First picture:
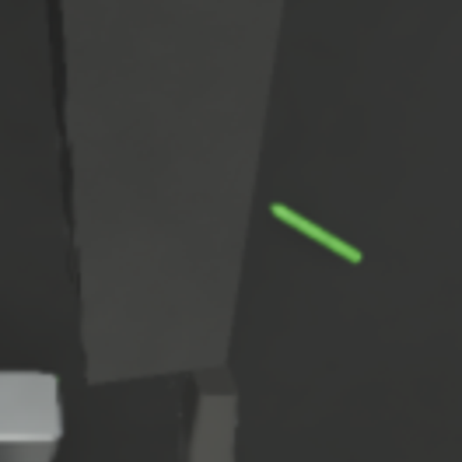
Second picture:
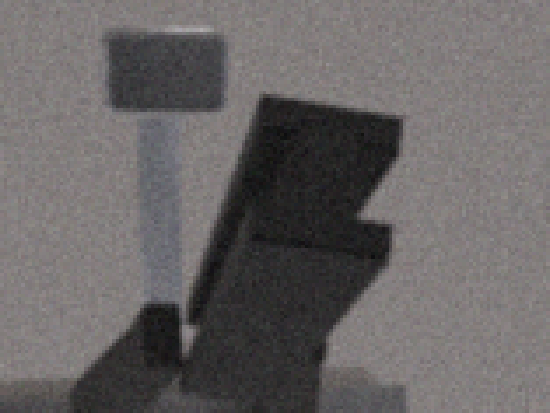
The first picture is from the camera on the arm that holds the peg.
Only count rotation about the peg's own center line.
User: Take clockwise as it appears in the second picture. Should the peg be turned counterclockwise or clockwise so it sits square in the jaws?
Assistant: counterclockwise

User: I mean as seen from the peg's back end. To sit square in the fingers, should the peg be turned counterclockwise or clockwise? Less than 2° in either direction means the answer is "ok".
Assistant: clockwise

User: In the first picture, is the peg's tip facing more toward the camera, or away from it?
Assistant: away

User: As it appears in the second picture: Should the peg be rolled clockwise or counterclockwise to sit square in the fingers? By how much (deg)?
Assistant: counterclockwise, 10°
